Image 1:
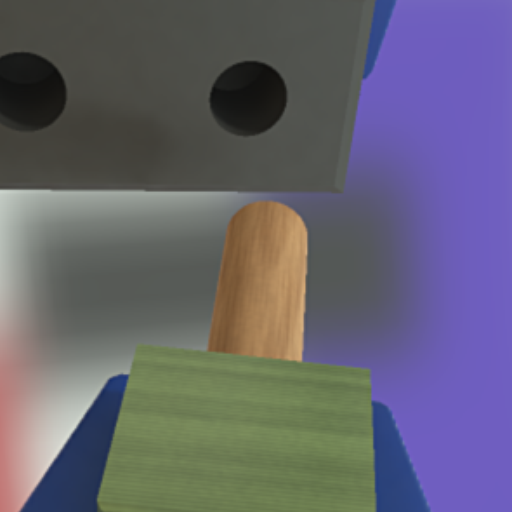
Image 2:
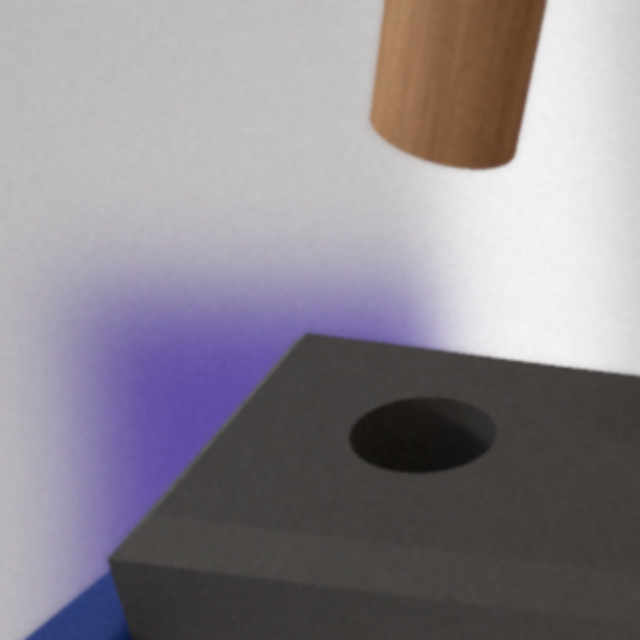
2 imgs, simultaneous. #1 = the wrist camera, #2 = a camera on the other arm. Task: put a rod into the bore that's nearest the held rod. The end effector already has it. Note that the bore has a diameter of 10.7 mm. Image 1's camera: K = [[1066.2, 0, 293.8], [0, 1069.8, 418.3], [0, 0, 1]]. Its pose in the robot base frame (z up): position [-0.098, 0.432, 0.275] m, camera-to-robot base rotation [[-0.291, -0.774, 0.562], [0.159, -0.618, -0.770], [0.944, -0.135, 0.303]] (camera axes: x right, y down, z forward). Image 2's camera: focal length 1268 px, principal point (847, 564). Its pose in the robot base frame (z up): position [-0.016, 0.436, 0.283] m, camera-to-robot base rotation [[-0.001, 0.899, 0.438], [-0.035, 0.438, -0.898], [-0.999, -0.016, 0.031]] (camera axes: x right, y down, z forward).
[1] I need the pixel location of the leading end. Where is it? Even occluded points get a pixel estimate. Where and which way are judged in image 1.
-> (266, 237)
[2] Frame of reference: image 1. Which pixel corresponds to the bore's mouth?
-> (248, 99)
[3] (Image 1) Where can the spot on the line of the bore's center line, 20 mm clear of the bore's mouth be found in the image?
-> (277, 169)
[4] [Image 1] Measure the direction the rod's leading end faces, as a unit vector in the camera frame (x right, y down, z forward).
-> [0.03, -0.63, 0.78]
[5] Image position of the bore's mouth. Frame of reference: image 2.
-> (423, 433)
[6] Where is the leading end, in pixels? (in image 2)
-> (444, 134)
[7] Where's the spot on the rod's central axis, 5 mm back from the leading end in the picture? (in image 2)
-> (455, 67)
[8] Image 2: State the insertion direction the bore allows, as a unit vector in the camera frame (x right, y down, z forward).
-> [-0.11, 0.78, 0.61]
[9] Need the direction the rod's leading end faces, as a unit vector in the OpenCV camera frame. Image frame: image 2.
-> [-0.34, 0.72, 0.60]
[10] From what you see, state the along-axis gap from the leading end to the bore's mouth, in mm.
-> 20 mm
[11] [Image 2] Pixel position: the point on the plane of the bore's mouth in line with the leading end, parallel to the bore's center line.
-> (464, 371)
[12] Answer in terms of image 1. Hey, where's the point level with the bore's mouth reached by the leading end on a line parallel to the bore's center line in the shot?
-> (240, 165)
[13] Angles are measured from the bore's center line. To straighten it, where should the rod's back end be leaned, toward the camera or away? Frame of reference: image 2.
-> It should be leaned away from the camera.
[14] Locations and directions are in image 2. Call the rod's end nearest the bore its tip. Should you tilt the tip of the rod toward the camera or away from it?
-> toward
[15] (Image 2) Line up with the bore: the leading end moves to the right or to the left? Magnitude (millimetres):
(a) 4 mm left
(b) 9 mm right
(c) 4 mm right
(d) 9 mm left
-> a
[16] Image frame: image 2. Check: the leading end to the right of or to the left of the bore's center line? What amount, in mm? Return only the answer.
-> Right, 4 mm
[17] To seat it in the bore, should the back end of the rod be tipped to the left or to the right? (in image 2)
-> left
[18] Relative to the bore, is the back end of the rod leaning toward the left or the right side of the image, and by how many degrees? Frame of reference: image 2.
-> Toward the right side, 13 degrees
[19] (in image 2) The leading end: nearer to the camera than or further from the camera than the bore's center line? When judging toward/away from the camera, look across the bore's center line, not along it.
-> Further
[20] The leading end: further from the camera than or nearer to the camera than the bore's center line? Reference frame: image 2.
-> Further
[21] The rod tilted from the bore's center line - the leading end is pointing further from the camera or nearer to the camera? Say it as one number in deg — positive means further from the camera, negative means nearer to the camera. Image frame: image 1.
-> 6
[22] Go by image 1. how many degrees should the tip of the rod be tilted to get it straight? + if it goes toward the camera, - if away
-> +6°
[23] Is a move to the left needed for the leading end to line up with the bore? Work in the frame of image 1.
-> No
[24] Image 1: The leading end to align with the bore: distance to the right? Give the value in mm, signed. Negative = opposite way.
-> 4
